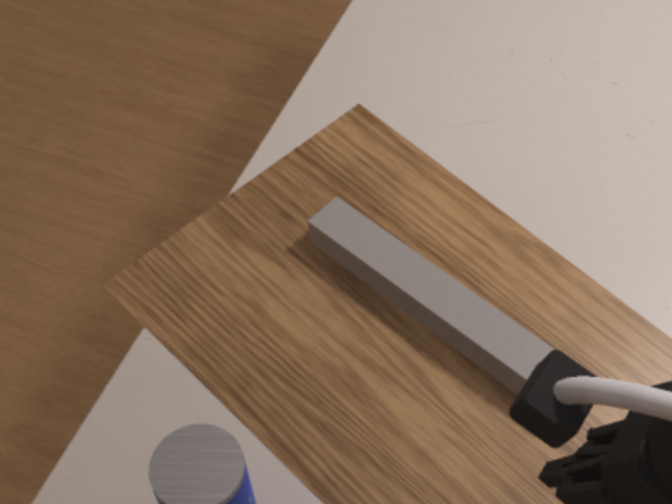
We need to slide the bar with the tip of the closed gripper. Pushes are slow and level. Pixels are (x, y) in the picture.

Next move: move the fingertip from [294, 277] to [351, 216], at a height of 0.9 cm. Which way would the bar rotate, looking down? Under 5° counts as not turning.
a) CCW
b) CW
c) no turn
b
